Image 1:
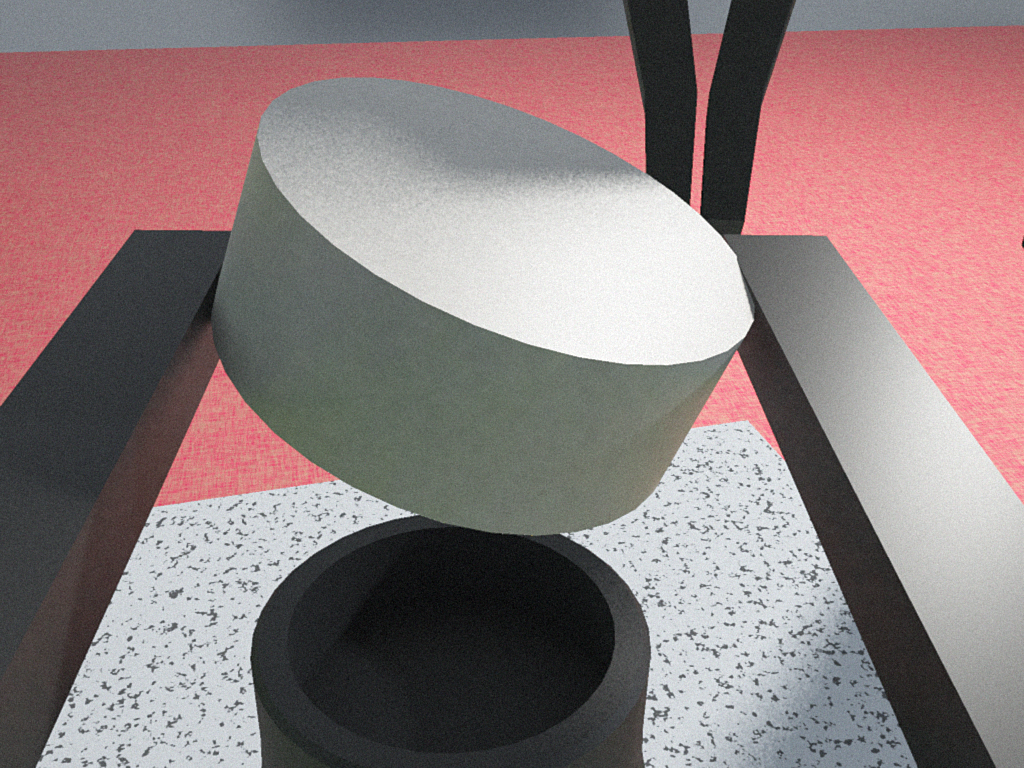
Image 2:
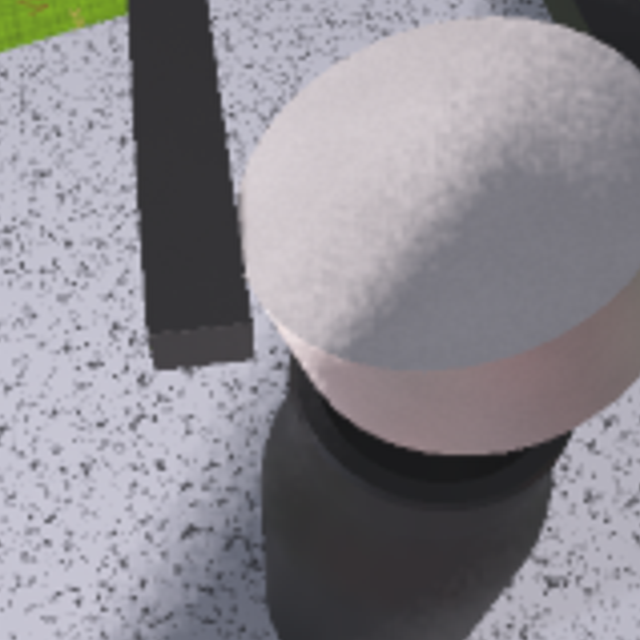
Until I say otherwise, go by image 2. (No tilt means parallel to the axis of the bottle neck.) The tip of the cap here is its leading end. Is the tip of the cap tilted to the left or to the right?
The tip is tilted to the right.
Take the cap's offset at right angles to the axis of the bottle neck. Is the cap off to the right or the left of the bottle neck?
It's off to the right.
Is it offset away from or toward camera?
Toward
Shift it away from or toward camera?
Away
